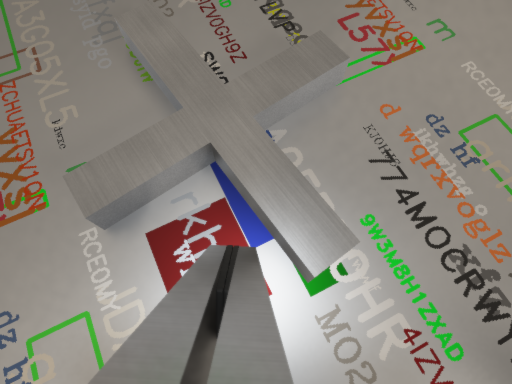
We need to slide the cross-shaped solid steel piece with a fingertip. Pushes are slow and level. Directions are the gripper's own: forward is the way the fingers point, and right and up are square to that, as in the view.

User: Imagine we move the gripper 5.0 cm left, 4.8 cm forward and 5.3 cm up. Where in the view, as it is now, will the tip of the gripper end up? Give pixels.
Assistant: [133, 99]

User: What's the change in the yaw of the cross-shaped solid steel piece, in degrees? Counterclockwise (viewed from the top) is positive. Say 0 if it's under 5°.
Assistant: -36
